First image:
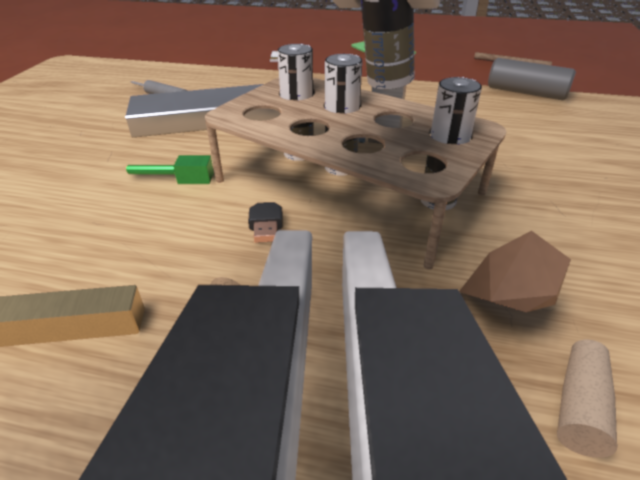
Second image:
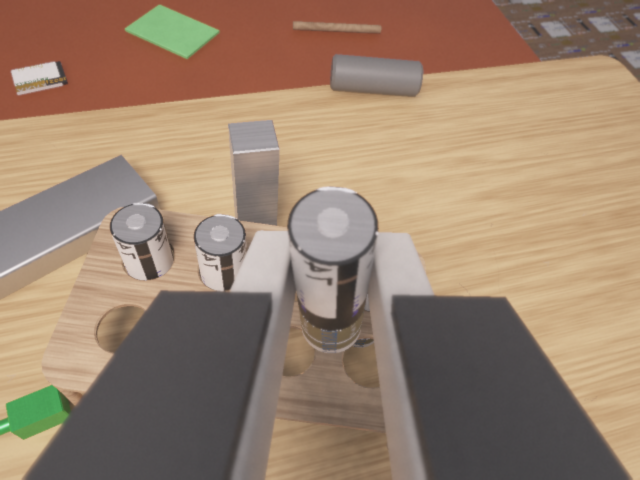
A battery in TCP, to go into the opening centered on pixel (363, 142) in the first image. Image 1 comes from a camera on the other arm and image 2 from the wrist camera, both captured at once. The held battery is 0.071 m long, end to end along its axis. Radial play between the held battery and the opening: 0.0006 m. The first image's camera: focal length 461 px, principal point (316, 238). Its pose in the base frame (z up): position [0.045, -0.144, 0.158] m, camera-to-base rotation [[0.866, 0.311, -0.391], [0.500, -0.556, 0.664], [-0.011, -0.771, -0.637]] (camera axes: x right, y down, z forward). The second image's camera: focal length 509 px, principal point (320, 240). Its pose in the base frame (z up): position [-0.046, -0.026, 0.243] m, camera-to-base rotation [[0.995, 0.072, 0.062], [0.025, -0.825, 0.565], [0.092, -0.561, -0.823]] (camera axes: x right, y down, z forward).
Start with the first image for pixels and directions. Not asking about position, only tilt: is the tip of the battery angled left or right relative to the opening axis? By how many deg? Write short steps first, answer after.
Tip at (390, 79)
30 mm back along its center line: (387, 8)
If it were straight, that would be at (397, 6)
The difference has a component of 10.1 px left
At about 2.48 px/mm, that's 10.1 / 2.48 = 4.1 mm
Its back end leans asin(4.1 / 30) = 8° that way, so its tip points right
=> 8 degrees right
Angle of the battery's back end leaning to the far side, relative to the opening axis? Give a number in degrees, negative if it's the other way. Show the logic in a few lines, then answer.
Tip at (390, 79)
30 mm back along its center line: (387, 8)
If it were straight, that would be at (397, 6)
The difference has a component of 1.1 px to the near side
At about 0.61 px/mm, that's 1.1 / 0.61 = 1.8 mm
Its back end leans asin(1.8 / 30) = 3° that way, so its tip points to the far side
=> -3
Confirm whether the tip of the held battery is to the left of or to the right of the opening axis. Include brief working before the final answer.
Tip at (390, 79), opening at (363, 142)
Gap along the axis ≈ 37.1 mm
Pushed straight in, it lands at (384, 152)
Its miss has a component of 21.5 px right
Scale that way ≈ 1.97 px/mm
Offset = 21.5 / 1.97 = 10.9 mm
=> Right
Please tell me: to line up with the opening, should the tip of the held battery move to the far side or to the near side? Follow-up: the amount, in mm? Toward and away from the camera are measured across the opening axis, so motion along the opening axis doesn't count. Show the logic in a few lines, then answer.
The first image: tip at (390, 79), opening at (363, 142)
The second image: tip at (331, 323), opening at (288, 349)
Let g be the gap along the axis, d the offset away from the first image's camera, and s the offset to the right in the first image
s ≈ 10.9 mm
In the first image it looks 28.3 mm out along the axis: 0.89 g + 0.46 d - 0.01 s = 28.3
In the second image it looks 10.1 mm out along the axis: 0.38 g + 0.84 d + 0.39 s = 10.1
Solving: g = 37.0 mm, d = -9.8 mm
=> 9.8 mm to the far side
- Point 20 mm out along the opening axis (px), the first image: (365, 105)
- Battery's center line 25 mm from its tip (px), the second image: (331, 297)
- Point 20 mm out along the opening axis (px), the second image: (290, 329)
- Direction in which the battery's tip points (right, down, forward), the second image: [0.01, 0.47, 0.88]
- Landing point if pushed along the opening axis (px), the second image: (321, 362)
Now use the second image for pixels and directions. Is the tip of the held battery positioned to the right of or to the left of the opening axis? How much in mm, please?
14.3 mm right
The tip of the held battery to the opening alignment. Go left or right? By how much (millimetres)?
14.3 mm left
